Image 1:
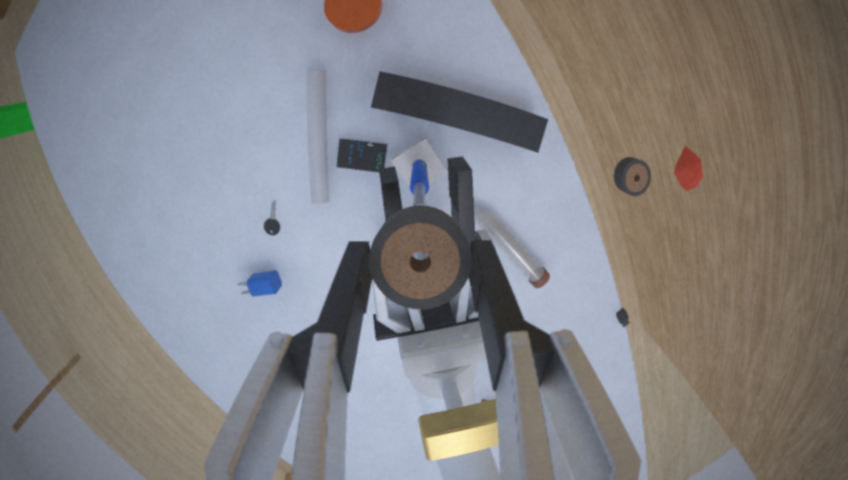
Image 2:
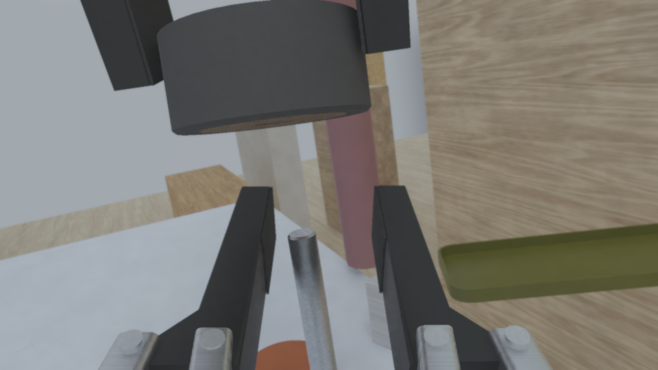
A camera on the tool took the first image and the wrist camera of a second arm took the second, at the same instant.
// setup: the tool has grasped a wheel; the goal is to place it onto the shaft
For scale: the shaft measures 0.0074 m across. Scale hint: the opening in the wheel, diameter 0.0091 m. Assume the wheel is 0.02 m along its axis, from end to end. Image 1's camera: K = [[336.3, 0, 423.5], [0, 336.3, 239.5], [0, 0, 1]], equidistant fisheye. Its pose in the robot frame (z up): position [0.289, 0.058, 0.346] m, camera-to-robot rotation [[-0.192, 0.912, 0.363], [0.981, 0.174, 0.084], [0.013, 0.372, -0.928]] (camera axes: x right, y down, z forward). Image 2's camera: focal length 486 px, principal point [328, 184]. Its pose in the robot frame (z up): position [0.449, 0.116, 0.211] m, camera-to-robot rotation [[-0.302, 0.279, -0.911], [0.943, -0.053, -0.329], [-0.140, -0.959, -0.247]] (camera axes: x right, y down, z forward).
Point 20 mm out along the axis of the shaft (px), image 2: [288, 157]
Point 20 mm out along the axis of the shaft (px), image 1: [419, 222]
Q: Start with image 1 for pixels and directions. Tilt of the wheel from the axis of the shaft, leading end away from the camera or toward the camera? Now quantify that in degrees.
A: Away, 9°
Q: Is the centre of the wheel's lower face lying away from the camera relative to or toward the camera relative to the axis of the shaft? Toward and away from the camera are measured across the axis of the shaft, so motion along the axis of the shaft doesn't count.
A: Away
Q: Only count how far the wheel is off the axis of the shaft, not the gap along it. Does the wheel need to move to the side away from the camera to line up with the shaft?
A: No
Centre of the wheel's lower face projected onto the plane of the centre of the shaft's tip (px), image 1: [420, 228]
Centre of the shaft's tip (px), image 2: [301, 232]
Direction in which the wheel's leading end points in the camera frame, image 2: [0.13, 0.99, 0.09]
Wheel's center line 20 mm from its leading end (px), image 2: [261, 31]
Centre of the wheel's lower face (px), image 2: [274, 123]
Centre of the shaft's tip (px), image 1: [419, 210]
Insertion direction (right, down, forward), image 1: [-0.01, -0.37, 0.93]
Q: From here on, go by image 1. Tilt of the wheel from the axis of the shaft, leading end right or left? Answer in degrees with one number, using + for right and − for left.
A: 1
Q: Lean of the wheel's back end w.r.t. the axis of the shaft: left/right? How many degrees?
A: Left, 1°
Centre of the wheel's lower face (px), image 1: [420, 250]
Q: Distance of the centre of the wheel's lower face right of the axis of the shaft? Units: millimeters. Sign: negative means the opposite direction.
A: 0
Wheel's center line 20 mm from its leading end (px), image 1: [420, 262]
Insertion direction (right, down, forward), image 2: [0.14, 0.96, 0.25]
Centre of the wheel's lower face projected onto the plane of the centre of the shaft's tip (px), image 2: [295, 248]
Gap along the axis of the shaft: 30 mm
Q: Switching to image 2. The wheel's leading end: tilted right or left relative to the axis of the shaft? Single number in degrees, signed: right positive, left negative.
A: -2
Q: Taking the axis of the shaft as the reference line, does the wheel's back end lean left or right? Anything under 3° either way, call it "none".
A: none
